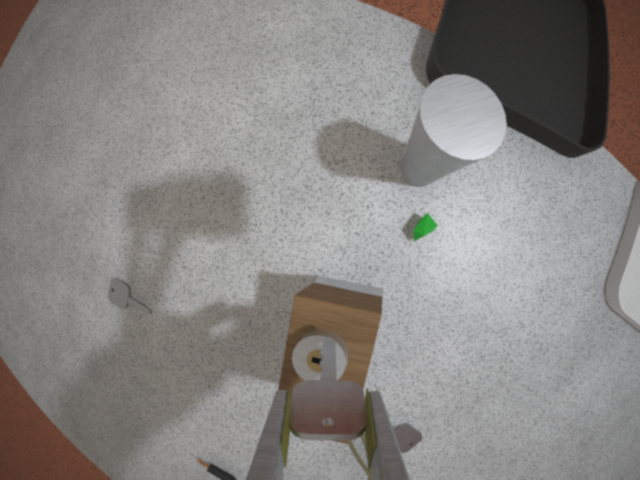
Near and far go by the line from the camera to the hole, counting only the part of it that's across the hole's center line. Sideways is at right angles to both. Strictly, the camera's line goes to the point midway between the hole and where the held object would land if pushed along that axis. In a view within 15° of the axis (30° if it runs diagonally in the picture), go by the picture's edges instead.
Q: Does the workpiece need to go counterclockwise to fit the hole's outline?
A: No
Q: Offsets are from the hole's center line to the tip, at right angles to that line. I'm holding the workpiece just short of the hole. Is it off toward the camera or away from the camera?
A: It's off toward the camera.
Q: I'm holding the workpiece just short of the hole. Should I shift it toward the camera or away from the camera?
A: I should shift it away from the camera.
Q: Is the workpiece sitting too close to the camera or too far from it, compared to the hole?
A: Too close
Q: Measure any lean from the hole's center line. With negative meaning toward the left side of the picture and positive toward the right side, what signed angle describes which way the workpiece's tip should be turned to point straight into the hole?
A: +17°
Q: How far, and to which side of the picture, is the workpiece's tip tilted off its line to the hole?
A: 17° to the left
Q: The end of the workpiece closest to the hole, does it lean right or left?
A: It leans left.
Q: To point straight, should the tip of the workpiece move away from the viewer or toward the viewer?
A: away
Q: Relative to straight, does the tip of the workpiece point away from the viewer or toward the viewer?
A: toward
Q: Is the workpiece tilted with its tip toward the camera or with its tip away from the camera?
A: It's tilted 13° with its tip toward the camera.
